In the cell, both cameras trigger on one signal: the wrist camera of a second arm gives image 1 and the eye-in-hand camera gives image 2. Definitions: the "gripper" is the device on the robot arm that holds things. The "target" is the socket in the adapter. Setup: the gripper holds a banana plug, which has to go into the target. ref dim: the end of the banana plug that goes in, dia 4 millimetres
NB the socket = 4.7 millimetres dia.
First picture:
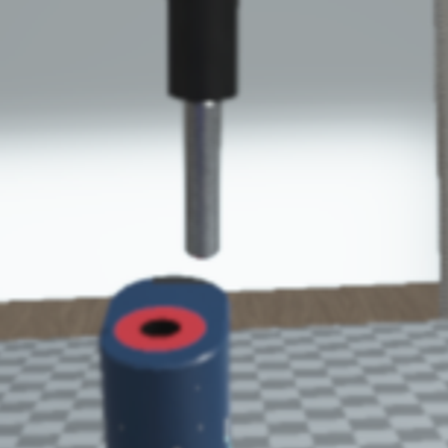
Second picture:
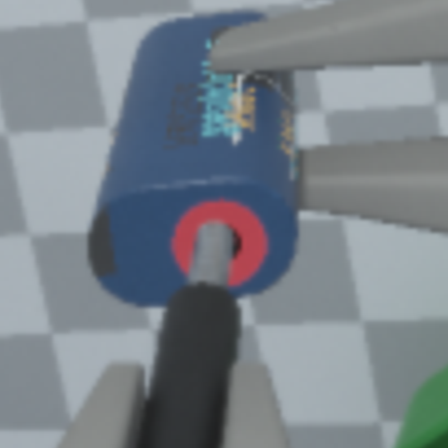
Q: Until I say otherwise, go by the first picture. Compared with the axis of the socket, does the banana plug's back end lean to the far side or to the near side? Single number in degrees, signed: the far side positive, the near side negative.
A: 1.0
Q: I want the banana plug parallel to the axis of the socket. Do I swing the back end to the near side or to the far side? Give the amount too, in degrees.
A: near side, 1.0°
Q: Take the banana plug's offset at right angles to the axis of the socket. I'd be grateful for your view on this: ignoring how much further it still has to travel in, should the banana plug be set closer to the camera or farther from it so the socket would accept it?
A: farther
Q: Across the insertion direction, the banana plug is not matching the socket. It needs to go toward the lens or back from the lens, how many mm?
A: Back from the lens, 0.8 mm.
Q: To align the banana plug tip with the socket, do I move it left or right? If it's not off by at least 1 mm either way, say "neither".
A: left
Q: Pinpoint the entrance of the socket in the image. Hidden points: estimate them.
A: (160, 328)
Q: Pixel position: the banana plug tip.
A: (202, 255)
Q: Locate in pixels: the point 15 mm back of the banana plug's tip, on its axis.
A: (202, 121)
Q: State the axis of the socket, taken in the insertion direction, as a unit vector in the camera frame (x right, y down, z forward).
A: [0.00, 0.93, 0.36]
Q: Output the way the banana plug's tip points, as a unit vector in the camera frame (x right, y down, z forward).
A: [-0.02, 0.94, 0.35]
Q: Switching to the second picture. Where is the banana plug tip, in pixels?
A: (214, 238)
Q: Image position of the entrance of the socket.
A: (219, 244)
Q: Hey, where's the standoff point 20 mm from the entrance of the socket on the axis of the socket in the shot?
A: (212, 335)
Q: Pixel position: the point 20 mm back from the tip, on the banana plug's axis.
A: (200, 329)
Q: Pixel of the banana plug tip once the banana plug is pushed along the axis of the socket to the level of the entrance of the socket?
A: (218, 201)
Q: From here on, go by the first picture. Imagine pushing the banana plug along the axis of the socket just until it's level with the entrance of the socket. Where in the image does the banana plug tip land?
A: (204, 330)
